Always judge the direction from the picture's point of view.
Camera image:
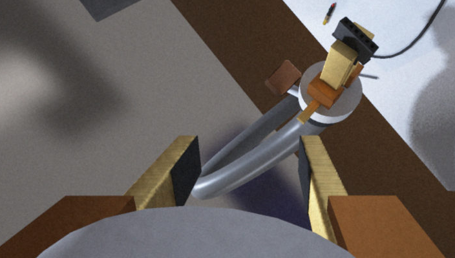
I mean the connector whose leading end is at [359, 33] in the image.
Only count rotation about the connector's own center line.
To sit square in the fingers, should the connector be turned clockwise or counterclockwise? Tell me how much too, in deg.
Counterclockwise, 8 degrees
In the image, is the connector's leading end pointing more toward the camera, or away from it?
Toward
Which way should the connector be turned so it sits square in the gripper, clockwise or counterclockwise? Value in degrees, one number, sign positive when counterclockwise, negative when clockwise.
8
